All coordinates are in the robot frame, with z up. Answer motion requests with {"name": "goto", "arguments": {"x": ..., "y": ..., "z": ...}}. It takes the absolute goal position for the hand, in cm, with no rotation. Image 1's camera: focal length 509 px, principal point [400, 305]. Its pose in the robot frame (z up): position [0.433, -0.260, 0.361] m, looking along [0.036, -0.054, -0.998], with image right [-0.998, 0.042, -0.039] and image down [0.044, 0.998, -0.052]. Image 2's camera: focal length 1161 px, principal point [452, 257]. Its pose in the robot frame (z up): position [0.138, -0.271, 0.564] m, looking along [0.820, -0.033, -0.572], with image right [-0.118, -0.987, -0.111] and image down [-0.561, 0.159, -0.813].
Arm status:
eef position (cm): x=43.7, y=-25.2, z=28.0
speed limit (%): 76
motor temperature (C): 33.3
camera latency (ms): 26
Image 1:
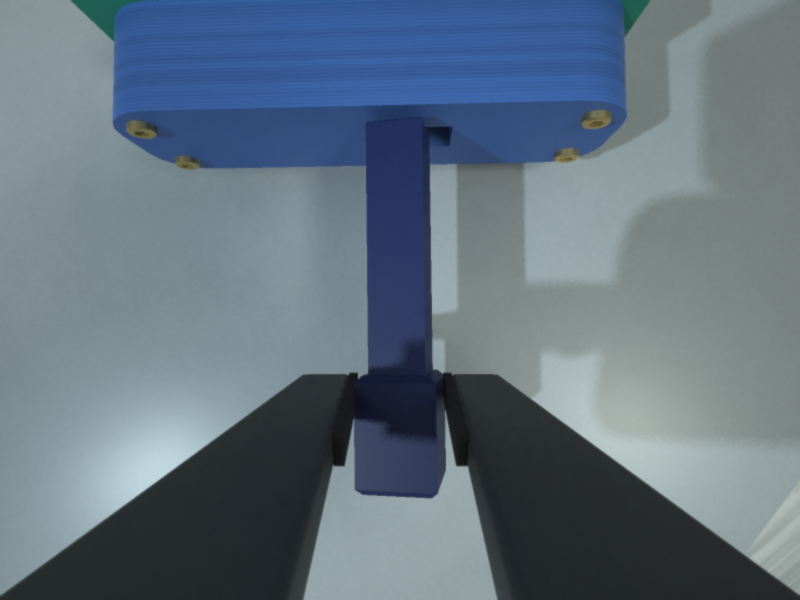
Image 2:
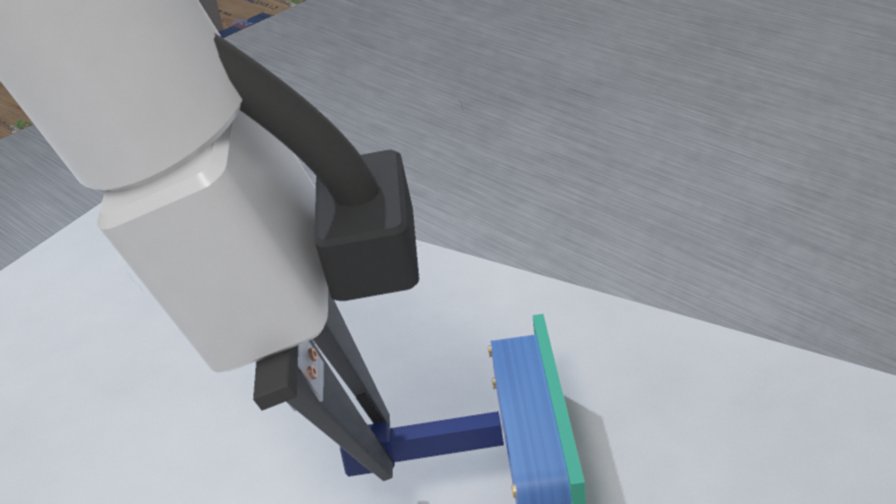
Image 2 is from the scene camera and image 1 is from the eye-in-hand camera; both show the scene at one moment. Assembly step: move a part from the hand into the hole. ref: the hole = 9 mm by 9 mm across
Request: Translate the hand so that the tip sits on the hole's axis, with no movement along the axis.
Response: {"name": "goto", "arguments": {"x": 43.3, "y": -25.2, "z": 27.3}}
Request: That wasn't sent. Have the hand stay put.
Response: {"name": "goto", "arguments": {"x": 43.7, "y": -25.2, "z": 28.0}}
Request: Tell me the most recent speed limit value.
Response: 76%
